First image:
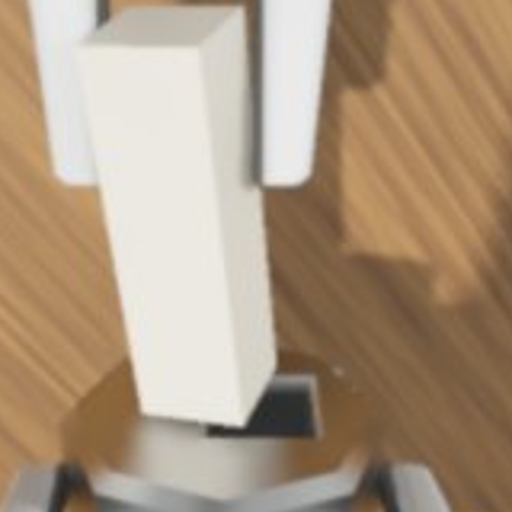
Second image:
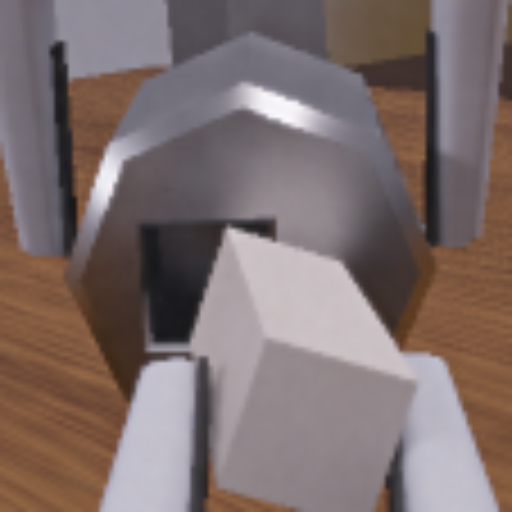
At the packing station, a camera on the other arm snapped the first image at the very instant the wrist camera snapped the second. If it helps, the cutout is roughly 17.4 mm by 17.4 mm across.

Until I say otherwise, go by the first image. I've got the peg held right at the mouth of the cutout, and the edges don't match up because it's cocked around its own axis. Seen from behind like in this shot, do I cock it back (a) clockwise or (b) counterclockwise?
b

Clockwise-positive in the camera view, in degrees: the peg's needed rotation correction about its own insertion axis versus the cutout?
-20°

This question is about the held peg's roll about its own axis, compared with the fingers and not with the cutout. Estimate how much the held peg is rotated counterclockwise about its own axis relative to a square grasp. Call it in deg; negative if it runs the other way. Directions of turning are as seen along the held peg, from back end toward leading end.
-20

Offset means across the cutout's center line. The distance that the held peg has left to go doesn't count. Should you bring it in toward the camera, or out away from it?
In toward the camera

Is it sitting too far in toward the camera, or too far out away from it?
Too far out away from it

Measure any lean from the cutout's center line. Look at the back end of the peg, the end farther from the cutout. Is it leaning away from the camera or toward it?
Toward it

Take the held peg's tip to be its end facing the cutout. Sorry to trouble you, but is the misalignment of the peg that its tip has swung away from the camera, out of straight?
Yes

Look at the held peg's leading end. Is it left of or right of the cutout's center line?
Left

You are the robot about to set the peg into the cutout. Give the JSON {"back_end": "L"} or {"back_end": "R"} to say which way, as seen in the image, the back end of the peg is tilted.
{"back_end": "L"}

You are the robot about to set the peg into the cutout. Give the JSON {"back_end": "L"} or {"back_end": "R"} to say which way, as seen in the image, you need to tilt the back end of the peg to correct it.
{"back_end": "R"}

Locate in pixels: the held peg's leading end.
(210, 389)

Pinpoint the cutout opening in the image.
(259, 405)

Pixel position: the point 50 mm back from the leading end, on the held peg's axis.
(167, 77)

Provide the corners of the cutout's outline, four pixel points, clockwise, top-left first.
(206, 378), (310, 378), (317, 436), (204, 436)

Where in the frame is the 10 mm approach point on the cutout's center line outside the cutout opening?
(260, 351)

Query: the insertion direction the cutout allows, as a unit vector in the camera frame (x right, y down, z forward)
[0.00, 0.83, 0.56]

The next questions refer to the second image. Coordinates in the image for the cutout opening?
(209, 286)

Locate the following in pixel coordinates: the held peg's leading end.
(265, 301)

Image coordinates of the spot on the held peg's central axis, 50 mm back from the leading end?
(309, 414)

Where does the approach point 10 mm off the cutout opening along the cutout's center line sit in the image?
(206, 308)

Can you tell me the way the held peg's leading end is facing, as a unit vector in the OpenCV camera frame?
[-0.10, -0.26, 0.96]

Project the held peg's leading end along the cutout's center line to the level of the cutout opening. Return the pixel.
(265, 296)

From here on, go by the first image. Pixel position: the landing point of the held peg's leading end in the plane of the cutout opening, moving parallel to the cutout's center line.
(210, 400)
